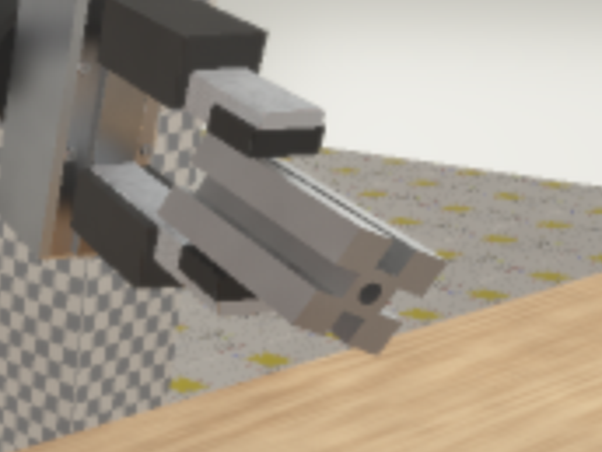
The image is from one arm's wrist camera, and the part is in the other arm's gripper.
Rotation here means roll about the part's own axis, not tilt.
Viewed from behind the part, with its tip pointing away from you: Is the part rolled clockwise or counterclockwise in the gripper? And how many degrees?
23° counterclockwise
